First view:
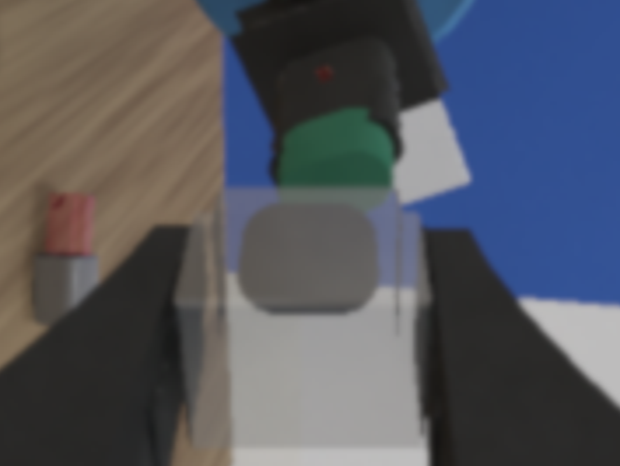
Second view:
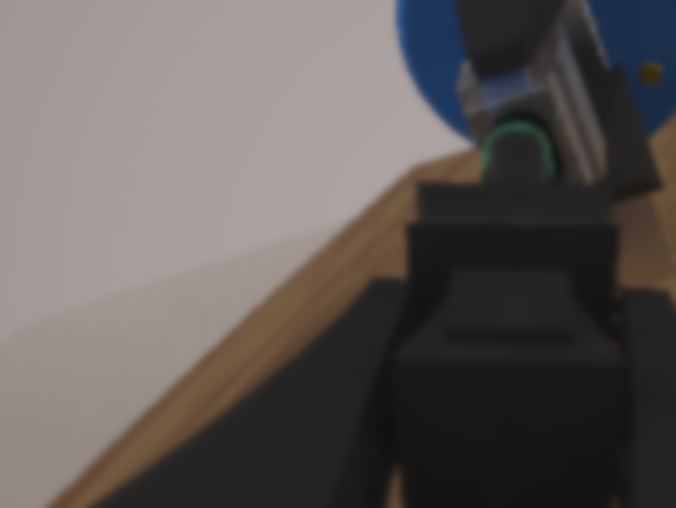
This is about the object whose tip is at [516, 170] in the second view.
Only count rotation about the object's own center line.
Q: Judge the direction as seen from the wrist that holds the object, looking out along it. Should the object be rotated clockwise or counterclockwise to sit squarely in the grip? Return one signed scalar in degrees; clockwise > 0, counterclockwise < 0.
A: 0.0
